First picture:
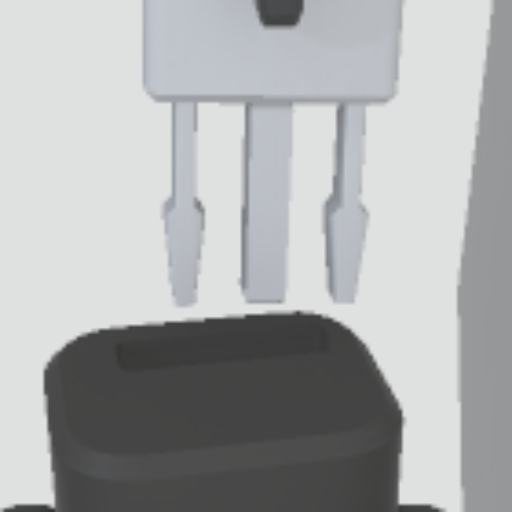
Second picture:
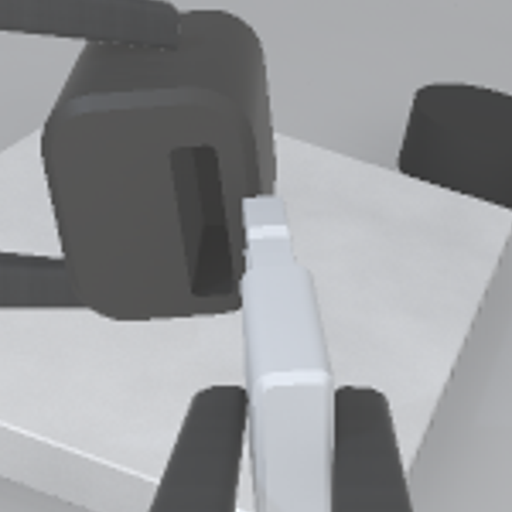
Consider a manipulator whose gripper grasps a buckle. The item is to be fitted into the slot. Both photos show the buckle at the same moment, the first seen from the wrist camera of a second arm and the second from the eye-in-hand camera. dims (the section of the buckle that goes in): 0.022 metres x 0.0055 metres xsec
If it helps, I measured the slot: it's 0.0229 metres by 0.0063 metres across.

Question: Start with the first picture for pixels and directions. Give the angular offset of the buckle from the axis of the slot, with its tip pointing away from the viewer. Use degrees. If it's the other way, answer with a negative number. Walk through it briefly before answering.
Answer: Tip at [262, 296]
20 mm back along its center line: [268, 117]
If it were straight, that would be at [263, 123]
The difference has a component of 7.2 px away from the viewer
At about 3.24 px/mm, that's 7.2 / 3.24 = 2.2 mm
Its rear end leans asin(2.2 / 20) = 6° that way, so its tip points toward the viewer
Final answer: -6
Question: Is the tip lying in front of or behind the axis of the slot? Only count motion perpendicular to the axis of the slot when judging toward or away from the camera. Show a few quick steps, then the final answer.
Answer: The first picture: tip at [262, 296], slot at [225, 346]
The second picture: tip at [264, 260], slot at [203, 223]
Let g be the gap along the axis, d the offset away from the first picture's camera, and s the offset to the right in the first picture
s ≈ 4.0 mm
In the first picture it looks 5.5 mm out along the axis: 0.87 g + 0.49 d - 0.01 s = 5.5
In the second picture it looks 9.1 mm across the axis (right is positive): 1.0 d + 0.1 s = 9.1
Solving: g = 1.5 mm, d = 8.7 mm
Final answer: behind
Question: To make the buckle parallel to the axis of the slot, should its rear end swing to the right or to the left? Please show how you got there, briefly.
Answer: Tip at [262, 296]
20 mm back along its center line: [268, 117]
If it were straight, that would be at [263, 123]
The difference has a component of 5.8 px to the right
At about 9.61 px/mm, that's 5.8 / 9.61 = 0.6 mm
Its rear end leans asin(0.6 / 20) = 2° that way, so its tip points to the left
Final answer: left
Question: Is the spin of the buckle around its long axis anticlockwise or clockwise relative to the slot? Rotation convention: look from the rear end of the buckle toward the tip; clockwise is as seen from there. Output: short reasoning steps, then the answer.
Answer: Across its tip, its midline runs from [172, 297] to [350, 295]
Matched to the slot, that would run from [173, 300] to [348, 292]
So it's rolled about 5° clockwise
Final answer: clockwise
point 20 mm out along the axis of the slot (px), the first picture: [223, 168]
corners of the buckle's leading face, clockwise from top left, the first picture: [171, 288], [345, 286], [354, 304], [174, 306]
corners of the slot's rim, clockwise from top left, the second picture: [168, 148], [215, 144], [236, 293], [191, 297]
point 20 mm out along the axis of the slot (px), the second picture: [190, 297]
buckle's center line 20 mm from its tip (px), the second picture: [276, 342]
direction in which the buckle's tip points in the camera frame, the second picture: [-0.15, -0.52, 0.84]
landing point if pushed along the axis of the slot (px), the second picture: [265, 255]
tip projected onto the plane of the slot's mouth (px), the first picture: [262, 308]
